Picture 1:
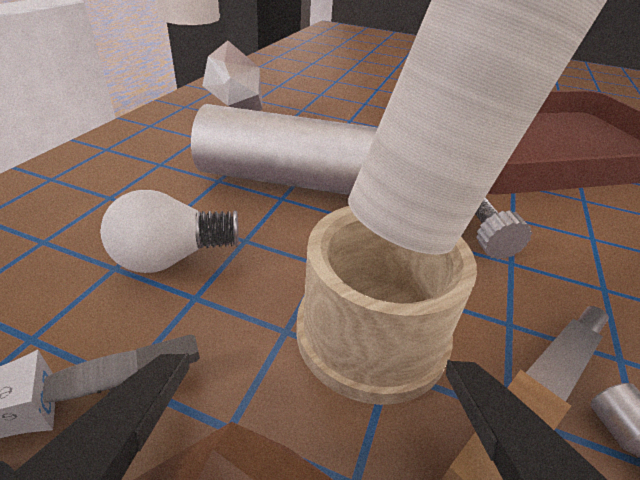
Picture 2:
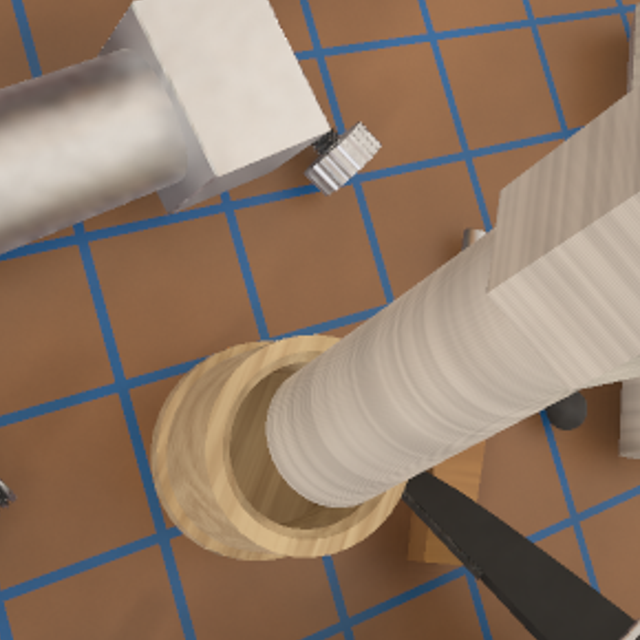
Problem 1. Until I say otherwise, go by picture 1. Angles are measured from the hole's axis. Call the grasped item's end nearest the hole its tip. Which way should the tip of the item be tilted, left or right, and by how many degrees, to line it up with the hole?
Right, 12 degrees

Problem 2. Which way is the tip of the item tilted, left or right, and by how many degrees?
Left, 12 degrees

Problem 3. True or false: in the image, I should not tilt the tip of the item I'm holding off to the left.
True

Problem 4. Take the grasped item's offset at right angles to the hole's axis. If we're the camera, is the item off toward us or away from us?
away from us

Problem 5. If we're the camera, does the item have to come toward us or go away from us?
toward us

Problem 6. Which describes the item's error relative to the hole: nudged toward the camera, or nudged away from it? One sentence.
It's nudged away from the camera.

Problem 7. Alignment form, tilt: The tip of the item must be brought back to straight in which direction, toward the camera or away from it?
The tip must be brought back 11° away from the camera.

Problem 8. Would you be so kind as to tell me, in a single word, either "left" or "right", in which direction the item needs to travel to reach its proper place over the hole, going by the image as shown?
left

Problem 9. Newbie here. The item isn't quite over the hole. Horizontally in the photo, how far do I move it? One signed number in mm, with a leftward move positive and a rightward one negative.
+0.8 mm

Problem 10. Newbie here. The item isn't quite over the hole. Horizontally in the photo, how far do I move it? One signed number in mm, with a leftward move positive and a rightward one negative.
+0.8 mm
